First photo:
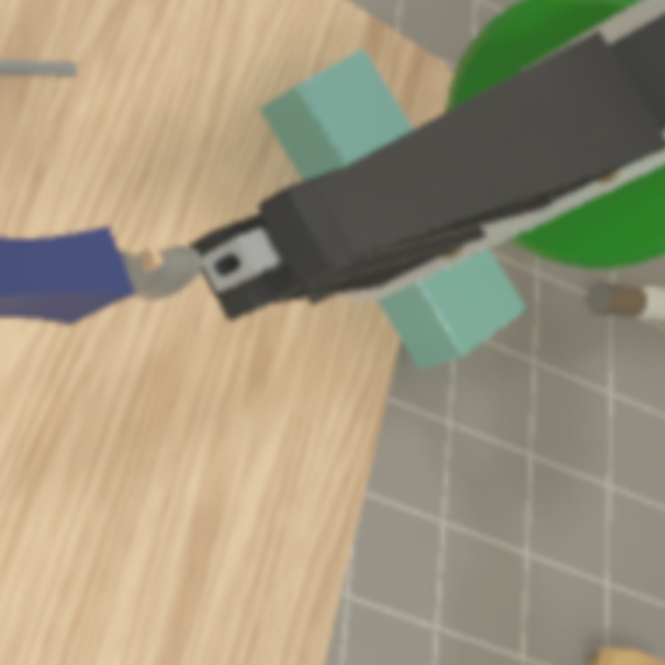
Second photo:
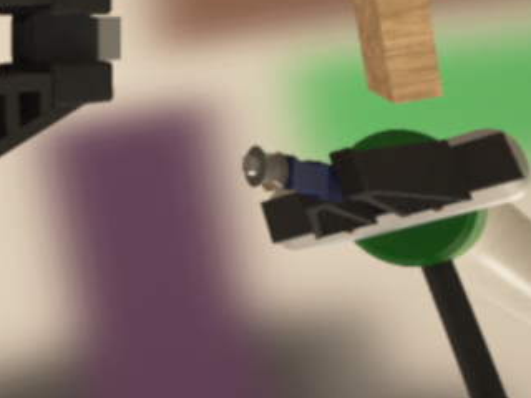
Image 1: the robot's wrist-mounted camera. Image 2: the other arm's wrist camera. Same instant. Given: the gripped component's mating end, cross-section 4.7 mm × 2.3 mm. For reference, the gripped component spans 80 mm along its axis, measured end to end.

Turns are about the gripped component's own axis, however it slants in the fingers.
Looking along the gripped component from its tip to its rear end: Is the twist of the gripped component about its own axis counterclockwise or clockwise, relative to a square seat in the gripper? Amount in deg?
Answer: 22° clockwise
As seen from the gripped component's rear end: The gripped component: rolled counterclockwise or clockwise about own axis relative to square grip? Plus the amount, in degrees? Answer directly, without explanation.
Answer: 22° counterclockwise
